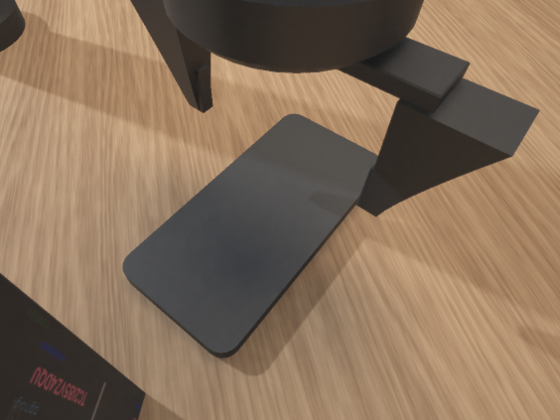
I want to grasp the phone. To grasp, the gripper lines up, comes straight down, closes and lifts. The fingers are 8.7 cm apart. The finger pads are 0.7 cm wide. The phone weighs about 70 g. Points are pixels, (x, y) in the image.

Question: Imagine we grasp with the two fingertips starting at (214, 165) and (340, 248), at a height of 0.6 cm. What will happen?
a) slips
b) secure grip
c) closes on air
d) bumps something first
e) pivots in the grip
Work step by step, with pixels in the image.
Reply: Way in: clear.
The fingers overlap it by 0.3 cm from their tips.
Width at the pads: 6.9 cm
Once gripped, the pads press on it head-on.
Weight: about 70 g
Center of mass: (265, 212), 0.6 cm horizontally from the middle of where it's gripped
The pads can hold that.
Answer: b
